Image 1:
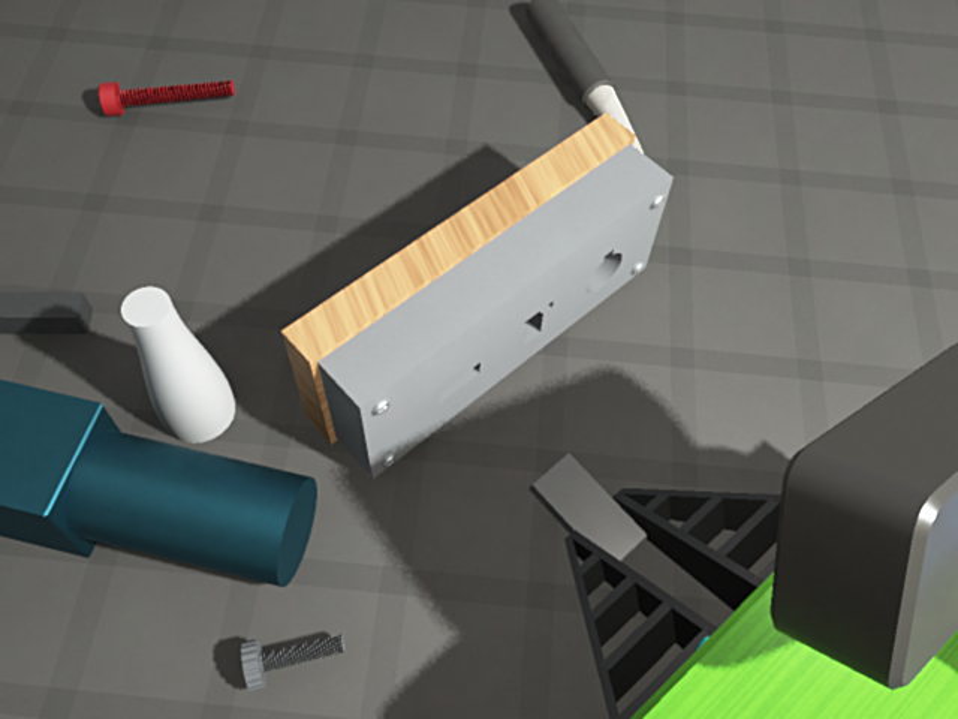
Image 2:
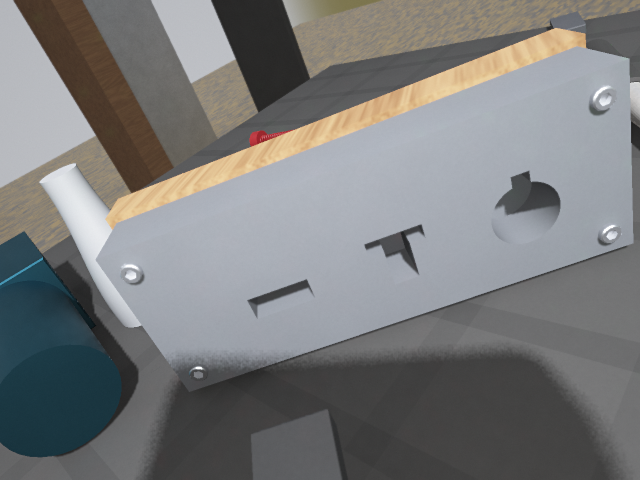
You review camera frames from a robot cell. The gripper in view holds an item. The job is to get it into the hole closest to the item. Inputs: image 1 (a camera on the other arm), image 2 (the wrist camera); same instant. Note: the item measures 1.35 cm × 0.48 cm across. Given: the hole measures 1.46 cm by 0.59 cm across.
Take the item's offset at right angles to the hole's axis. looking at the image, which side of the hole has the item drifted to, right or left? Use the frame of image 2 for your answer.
right
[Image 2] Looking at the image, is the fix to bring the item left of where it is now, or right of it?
The fix is to bring it left.
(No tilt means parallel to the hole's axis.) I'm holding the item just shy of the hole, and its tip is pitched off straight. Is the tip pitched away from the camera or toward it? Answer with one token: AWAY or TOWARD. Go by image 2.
TOWARD
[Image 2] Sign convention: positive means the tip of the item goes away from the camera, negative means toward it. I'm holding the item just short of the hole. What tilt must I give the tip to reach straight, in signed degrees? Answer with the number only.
7
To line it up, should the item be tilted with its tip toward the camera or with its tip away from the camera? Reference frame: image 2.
Tilt it 7° with its tip away from the camera.
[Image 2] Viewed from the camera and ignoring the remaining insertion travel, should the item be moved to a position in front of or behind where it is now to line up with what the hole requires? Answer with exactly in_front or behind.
in_front
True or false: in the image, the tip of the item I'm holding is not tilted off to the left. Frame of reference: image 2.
False
